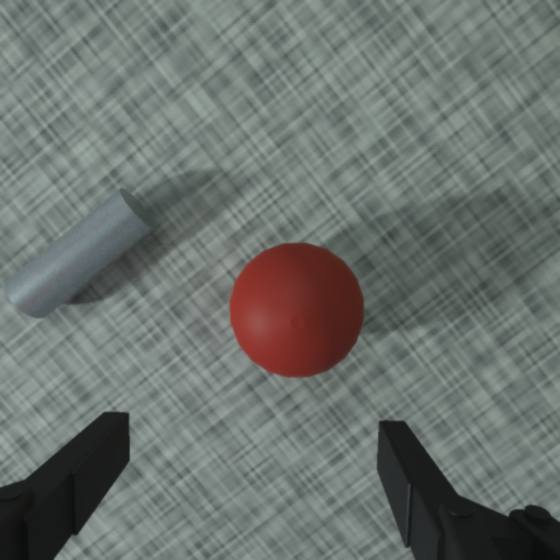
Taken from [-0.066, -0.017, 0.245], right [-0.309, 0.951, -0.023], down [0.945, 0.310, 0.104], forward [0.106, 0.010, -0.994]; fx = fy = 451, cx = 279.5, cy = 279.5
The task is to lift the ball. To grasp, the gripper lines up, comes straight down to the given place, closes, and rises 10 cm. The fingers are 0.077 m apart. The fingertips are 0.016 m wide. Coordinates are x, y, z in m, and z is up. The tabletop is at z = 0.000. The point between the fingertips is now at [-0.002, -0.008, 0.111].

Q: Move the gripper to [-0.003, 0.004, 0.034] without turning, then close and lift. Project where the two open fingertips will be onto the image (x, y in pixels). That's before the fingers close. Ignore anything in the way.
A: [212, 370] and [372, 374]

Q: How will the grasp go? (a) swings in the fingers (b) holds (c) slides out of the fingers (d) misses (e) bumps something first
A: c

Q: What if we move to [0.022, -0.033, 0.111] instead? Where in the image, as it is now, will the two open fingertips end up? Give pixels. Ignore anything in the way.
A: [35, 482] and [277, 490]

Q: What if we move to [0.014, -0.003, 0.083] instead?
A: [159, 446] and [363, 453]

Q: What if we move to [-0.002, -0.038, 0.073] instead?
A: [93, 370] and [288, 376]

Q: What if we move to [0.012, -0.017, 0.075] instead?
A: [132, 421] and [326, 427]

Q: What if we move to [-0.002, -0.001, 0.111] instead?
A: [153, 443] and [400, 452]

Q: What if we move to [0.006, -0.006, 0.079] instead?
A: [158, 420] and [359, 426]
